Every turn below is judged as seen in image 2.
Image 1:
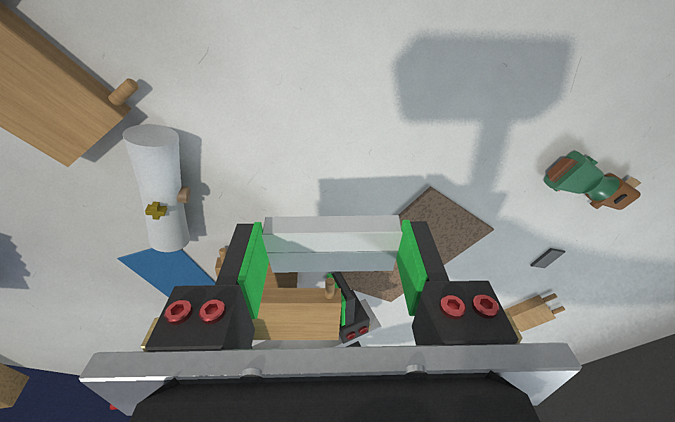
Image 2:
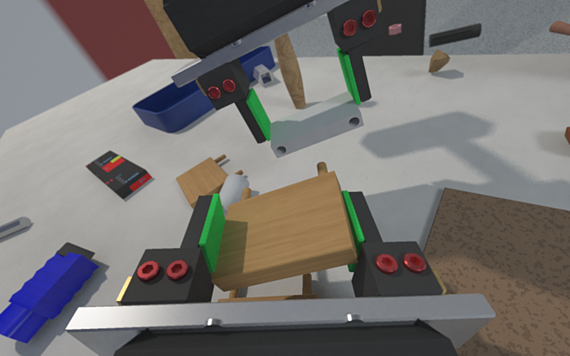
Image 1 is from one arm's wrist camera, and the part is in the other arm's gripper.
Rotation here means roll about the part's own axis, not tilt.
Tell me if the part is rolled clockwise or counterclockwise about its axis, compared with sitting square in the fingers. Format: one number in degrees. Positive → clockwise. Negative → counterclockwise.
-23
